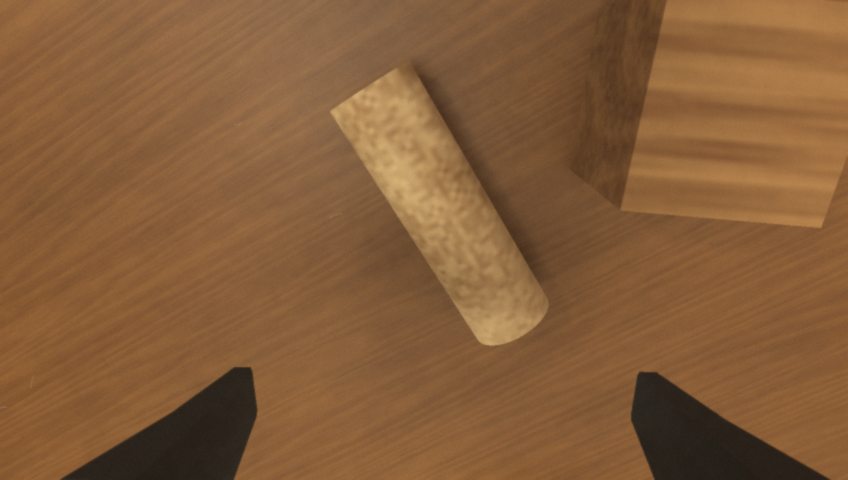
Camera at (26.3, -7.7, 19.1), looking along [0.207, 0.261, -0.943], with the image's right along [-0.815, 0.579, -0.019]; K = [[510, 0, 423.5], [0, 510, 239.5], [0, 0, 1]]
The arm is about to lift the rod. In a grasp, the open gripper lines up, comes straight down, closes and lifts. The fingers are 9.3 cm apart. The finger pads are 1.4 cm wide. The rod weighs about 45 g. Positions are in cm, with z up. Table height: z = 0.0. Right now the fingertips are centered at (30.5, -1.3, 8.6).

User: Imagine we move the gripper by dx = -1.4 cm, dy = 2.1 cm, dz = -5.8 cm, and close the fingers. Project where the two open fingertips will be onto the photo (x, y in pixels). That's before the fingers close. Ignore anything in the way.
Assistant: (376, 312) and (636, 315)

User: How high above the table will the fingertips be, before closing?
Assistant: 2.7 cm

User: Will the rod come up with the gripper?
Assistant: No.

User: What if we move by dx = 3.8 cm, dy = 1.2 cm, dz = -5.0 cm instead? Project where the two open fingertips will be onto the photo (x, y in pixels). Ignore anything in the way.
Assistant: (244, 380) and (502, 383)
